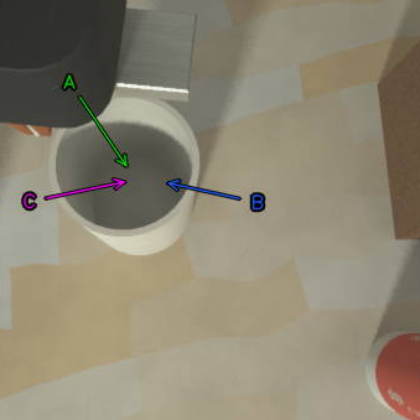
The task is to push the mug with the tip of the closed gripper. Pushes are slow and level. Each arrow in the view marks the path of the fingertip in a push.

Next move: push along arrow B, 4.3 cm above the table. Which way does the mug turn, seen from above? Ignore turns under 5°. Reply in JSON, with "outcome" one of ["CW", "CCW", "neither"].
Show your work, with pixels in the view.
The push goes from (239, 198) to (168, 183).
In the view, it goes mostly left.
The center of mass is at (137, 180).
The push's line passes through the center of mass.
Pushing left, through the center of mass, slides it with almost no turn.
Answer: {"outcome": "neither"}
